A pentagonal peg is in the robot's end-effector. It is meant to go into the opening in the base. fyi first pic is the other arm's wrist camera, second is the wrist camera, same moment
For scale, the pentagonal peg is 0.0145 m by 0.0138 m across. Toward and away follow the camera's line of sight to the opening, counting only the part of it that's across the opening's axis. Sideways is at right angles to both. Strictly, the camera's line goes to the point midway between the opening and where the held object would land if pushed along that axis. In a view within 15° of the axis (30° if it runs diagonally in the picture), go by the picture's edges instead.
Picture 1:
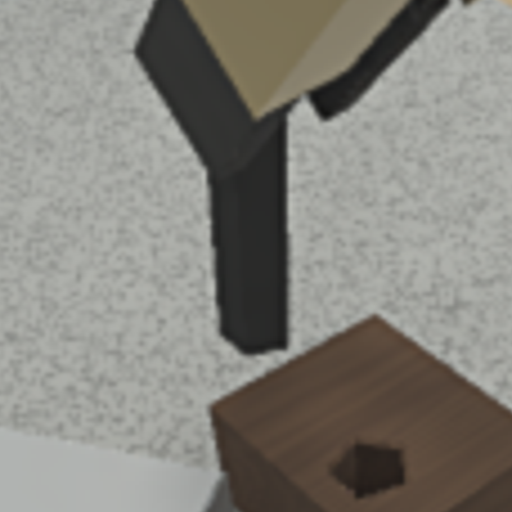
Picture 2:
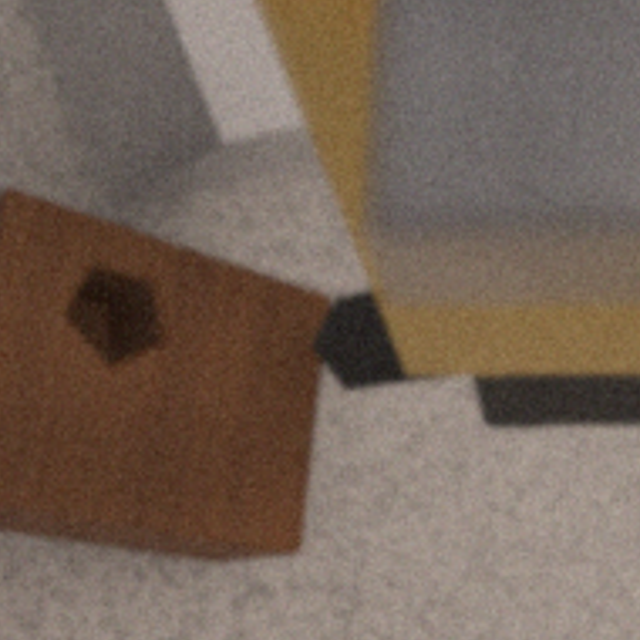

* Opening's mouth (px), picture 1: [370, 466]
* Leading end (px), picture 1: [258, 337]
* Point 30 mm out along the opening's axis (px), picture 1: [364, 342]
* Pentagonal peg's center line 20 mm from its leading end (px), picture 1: [254, 248]
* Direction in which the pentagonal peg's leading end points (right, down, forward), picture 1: [-0.04, 0.72, 0.70]
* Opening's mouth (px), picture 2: [119, 313]
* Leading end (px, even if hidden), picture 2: [350, 344]
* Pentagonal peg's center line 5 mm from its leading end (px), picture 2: [368, 341]
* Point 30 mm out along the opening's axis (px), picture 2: [219, 266]
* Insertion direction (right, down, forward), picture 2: [-0.70, 0.13, 0.70]
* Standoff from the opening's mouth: 13 mm
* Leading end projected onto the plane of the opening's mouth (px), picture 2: [306, 358]
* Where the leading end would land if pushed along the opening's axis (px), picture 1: [265, 386]
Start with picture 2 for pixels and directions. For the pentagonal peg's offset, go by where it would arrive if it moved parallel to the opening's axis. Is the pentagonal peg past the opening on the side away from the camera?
Yes
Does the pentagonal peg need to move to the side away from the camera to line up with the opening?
No
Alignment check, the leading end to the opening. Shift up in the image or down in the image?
Up
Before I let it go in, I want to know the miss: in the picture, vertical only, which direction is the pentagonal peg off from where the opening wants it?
Down
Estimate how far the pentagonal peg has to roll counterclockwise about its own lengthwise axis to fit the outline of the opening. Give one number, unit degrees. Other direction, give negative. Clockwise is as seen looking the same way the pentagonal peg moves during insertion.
0
